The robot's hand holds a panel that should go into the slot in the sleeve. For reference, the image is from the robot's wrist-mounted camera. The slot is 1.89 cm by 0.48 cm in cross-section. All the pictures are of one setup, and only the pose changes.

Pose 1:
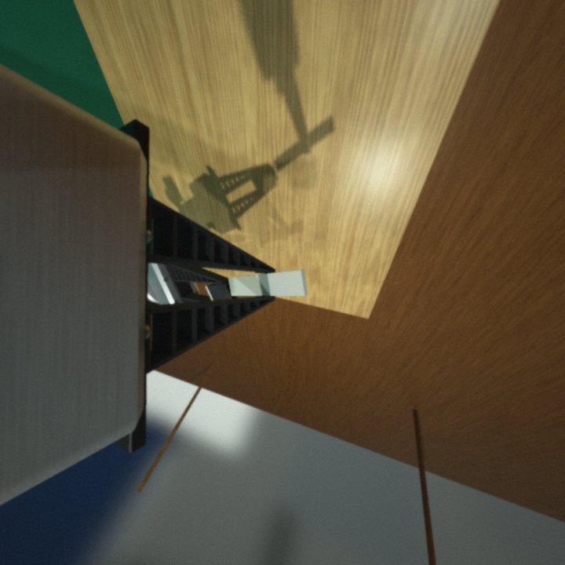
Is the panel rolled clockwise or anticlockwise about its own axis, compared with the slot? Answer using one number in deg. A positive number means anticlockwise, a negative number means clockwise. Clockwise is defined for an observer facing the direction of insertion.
-14
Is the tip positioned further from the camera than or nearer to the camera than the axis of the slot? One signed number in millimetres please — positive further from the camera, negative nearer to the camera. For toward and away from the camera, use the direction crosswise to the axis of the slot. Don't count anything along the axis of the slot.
-2.8
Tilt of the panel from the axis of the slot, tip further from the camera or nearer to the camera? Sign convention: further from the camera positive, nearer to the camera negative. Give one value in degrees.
0
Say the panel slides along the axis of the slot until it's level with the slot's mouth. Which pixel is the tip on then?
(229, 286)

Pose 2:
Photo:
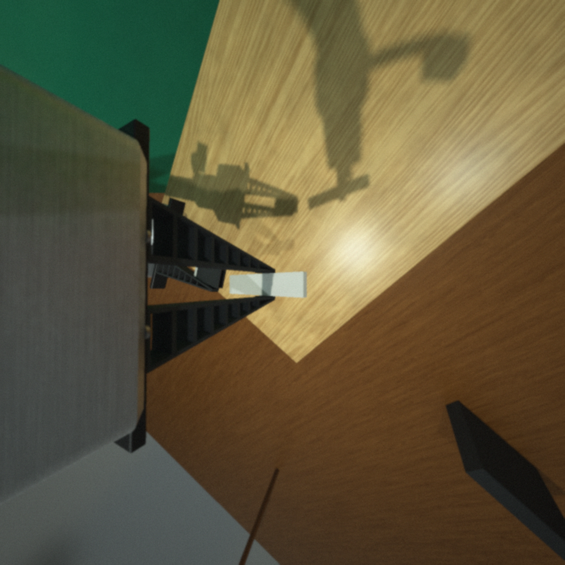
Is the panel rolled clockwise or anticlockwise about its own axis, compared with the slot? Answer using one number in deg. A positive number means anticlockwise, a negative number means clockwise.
1
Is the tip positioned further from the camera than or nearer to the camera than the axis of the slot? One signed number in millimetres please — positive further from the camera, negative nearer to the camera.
-4.8
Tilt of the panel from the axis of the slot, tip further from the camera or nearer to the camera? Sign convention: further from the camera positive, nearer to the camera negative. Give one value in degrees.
16
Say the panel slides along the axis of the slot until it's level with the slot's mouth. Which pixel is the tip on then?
(218, 278)

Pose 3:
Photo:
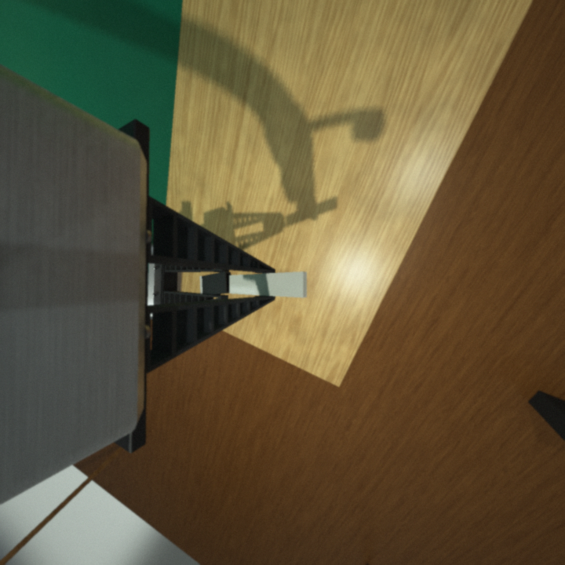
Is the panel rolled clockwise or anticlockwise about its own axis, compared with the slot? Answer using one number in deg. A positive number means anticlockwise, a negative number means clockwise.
0
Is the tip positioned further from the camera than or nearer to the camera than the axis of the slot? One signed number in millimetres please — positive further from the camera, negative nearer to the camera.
-0.3
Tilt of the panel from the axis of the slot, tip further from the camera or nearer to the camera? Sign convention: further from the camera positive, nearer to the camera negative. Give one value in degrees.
10
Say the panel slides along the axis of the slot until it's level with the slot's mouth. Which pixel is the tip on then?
(228, 284)

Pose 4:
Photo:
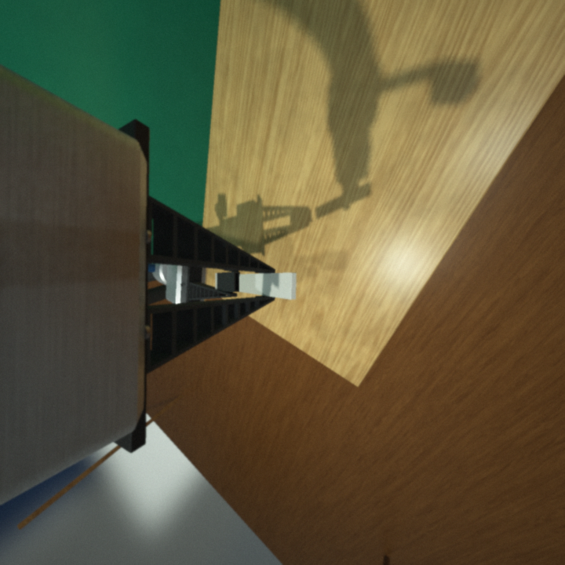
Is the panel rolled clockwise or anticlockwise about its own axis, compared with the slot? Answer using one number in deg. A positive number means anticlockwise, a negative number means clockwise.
0
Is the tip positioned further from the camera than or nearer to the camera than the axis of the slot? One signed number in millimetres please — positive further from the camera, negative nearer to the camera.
-1.0
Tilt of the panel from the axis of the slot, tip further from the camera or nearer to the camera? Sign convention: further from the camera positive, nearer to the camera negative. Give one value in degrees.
11
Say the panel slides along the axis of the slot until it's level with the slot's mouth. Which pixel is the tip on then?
(236, 283)

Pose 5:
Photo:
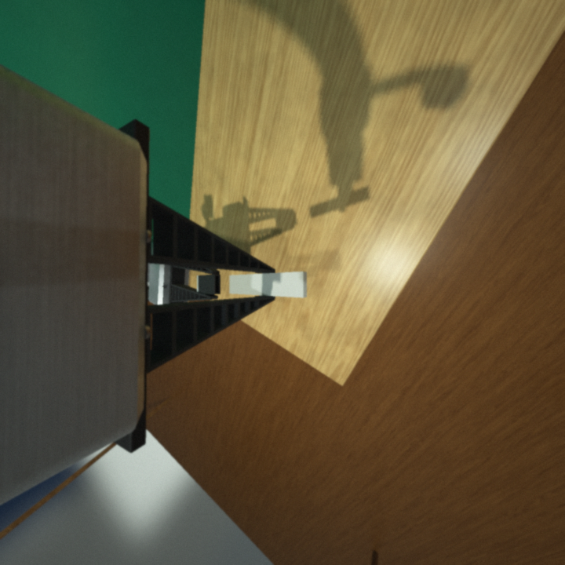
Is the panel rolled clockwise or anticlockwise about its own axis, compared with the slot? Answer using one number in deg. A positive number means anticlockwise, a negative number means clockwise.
0
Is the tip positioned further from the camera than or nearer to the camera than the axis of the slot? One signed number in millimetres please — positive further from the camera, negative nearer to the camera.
0.0
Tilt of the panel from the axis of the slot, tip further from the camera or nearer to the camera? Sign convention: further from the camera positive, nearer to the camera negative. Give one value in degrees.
0
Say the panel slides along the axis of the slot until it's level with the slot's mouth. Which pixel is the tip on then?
(217, 284)

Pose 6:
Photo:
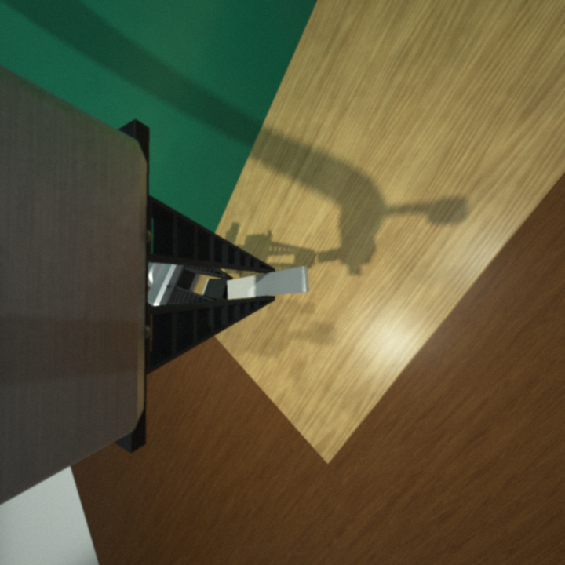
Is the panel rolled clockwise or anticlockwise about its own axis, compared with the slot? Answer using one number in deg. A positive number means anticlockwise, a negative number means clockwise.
20
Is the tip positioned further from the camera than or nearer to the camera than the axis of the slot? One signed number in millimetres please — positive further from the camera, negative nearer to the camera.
0.0
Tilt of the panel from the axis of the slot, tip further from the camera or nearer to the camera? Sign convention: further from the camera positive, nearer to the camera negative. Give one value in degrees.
-2
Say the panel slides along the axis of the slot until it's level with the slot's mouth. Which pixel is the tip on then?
(227, 289)

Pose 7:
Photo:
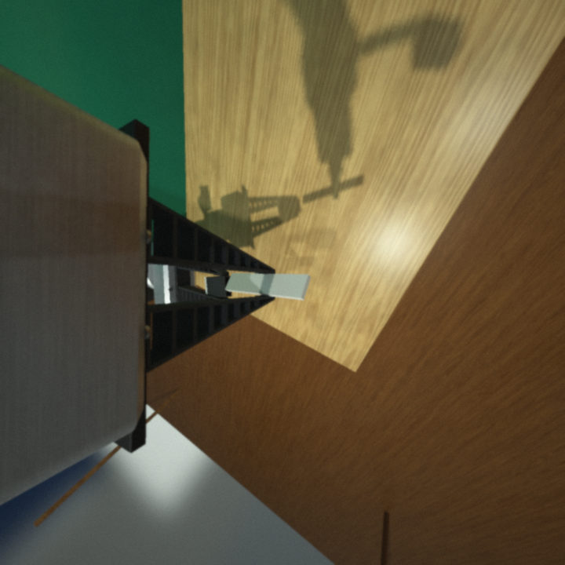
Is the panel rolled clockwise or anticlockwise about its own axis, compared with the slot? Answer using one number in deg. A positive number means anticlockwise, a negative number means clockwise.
-30
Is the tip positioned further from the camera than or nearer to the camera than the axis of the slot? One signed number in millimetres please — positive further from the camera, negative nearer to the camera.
-2.2
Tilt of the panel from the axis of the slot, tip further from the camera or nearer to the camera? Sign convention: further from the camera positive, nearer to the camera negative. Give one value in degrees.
-2
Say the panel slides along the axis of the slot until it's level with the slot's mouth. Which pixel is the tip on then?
(226, 282)

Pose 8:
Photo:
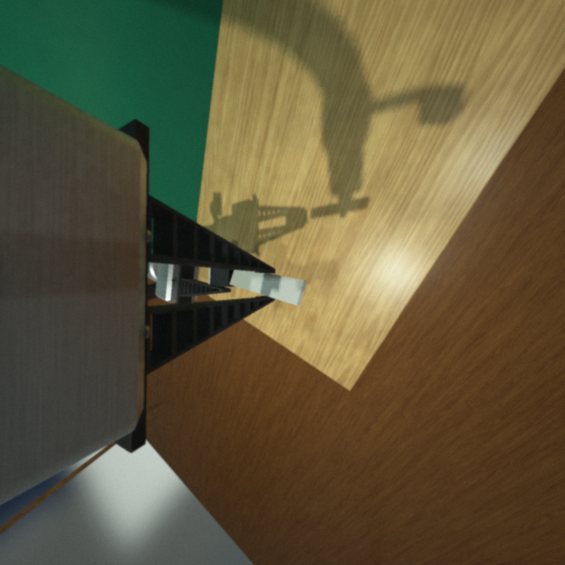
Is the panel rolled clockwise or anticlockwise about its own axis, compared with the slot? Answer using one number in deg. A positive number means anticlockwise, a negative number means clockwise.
-13
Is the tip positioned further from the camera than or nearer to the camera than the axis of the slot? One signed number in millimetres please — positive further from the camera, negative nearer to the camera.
-2.4
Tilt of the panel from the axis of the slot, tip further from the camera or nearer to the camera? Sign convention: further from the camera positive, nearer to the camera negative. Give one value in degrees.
4
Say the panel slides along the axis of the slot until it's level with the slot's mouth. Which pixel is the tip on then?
(229, 276)
